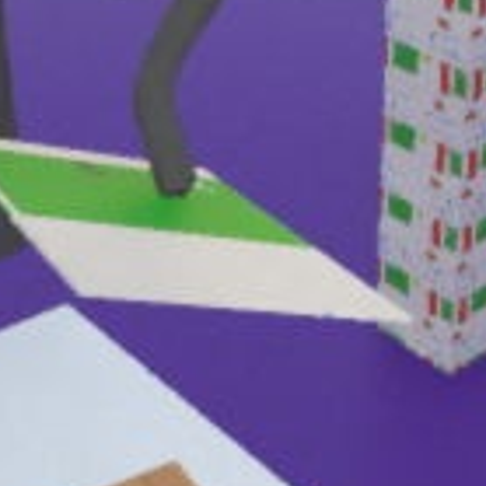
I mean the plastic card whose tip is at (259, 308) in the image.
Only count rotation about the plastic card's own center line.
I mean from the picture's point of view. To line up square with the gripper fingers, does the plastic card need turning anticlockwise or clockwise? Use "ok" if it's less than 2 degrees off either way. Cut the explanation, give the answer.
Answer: anticlockwise
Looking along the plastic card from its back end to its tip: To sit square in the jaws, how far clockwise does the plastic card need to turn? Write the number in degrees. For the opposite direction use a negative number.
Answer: 17
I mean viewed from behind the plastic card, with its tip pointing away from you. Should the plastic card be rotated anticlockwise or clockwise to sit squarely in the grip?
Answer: clockwise
